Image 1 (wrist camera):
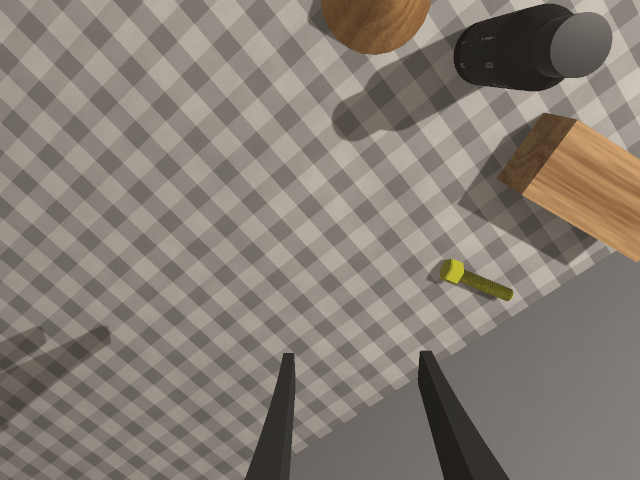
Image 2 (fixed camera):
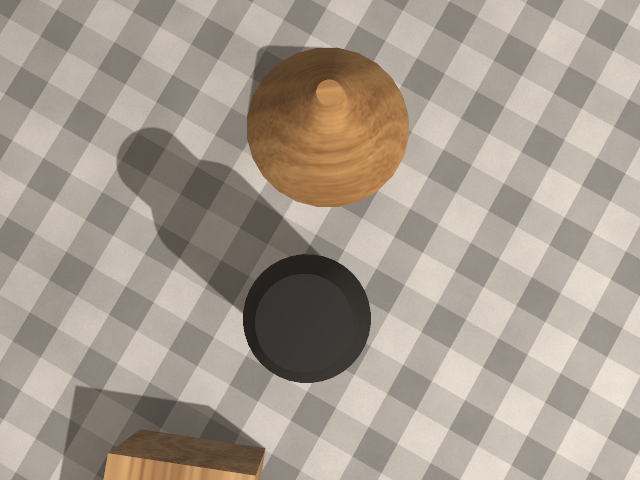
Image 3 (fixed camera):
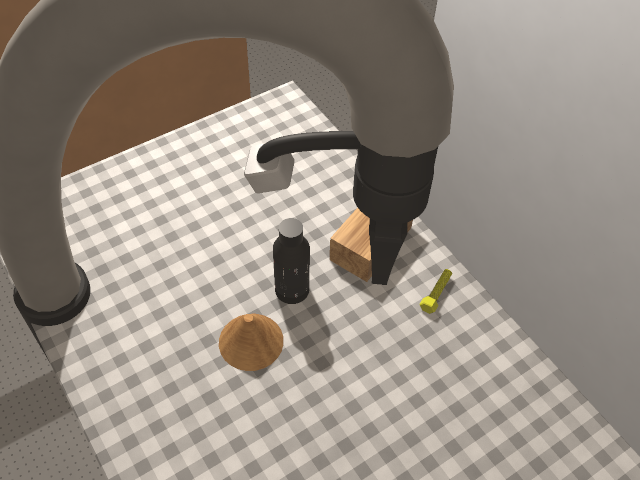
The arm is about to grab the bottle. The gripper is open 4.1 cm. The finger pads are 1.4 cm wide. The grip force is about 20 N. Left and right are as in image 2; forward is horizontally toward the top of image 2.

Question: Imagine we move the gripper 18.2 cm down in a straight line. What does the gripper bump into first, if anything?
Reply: Nothing
